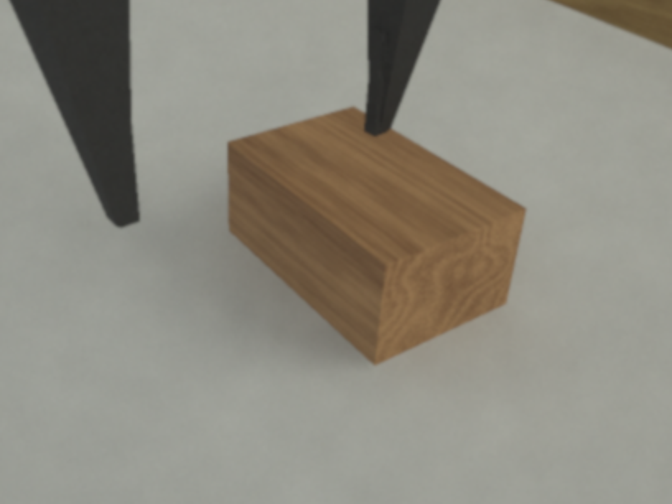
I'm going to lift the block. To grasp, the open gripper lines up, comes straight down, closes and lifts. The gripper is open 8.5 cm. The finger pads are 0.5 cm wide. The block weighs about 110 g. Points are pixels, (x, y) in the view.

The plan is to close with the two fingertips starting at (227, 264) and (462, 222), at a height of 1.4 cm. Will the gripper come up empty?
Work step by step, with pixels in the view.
Way in: clear.
The fingers overlap it by 2.3 cm from their tips.
Width at the pads: 5.7 cm
Once gripped, the pads press on it about 15° from head-on.
Weight: about 110 g
Center of mass: (362, 220), 0.5 cm horizontally from the middle of where it's gripped
The pads can hold that.
Answer: No.
